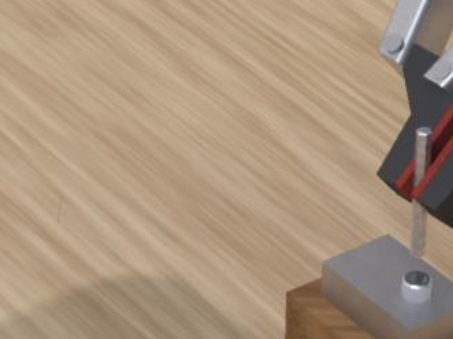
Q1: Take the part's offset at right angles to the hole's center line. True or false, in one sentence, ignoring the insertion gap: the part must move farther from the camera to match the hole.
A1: True, it must move farther from the camera.
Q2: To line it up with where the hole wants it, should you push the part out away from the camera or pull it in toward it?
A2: Push out
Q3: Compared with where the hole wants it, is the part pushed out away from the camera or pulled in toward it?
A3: Pulled in
